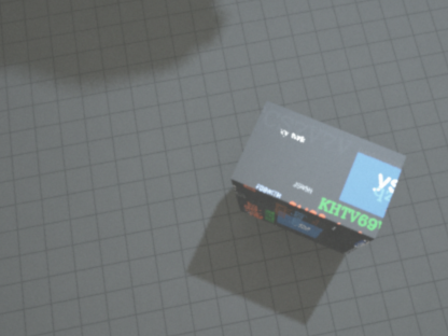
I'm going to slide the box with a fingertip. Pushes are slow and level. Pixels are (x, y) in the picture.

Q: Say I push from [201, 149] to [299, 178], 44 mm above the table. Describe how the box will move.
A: It slides along with almost no turn.
